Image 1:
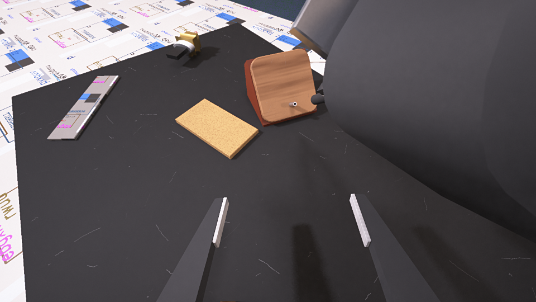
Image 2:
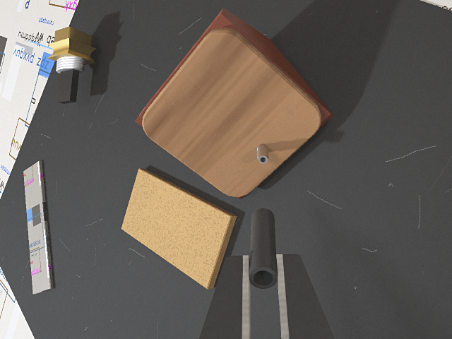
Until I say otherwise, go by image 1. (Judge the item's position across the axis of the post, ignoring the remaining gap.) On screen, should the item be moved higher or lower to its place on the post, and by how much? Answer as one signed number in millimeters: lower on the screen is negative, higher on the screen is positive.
-1 mm

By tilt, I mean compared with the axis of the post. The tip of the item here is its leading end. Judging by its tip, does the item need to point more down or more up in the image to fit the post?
up
